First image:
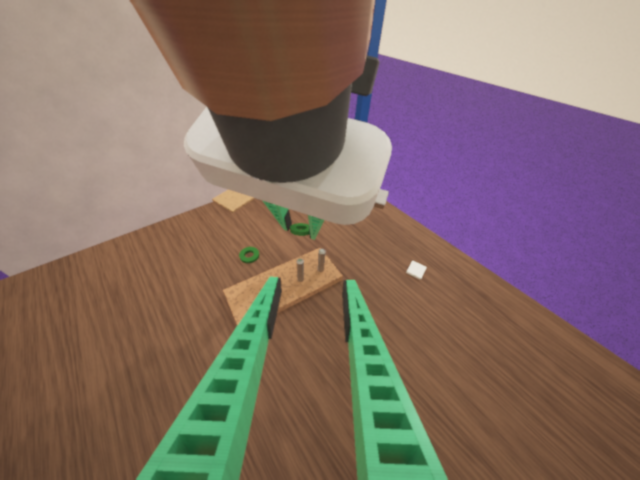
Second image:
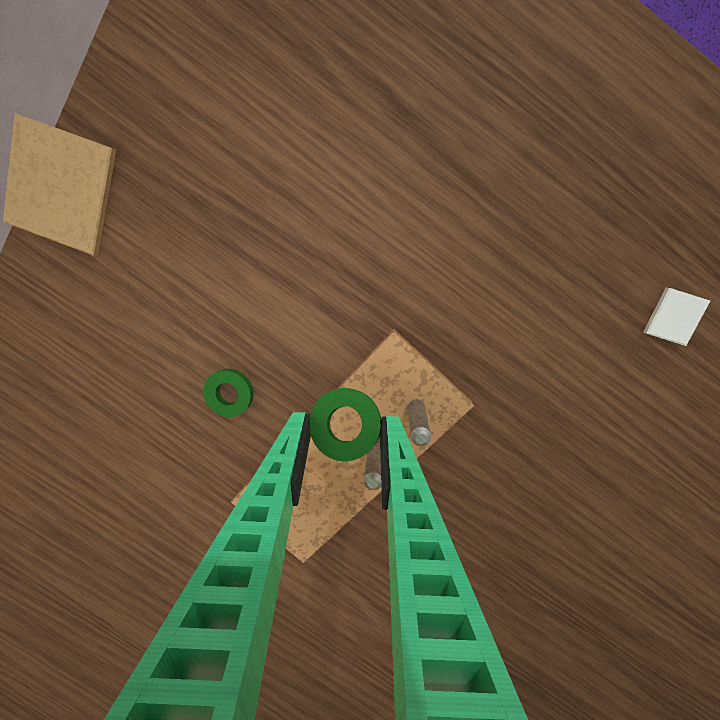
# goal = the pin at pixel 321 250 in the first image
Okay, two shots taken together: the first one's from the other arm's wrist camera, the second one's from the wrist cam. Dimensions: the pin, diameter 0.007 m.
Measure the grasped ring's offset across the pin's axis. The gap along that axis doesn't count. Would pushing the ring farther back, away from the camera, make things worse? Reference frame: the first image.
Yes

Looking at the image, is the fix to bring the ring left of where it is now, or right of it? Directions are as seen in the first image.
The fix is to bring it right.

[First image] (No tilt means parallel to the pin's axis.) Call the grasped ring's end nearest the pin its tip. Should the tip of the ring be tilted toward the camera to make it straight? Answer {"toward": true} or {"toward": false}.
{"toward": false}

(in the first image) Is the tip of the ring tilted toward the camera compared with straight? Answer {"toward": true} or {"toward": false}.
{"toward": true}
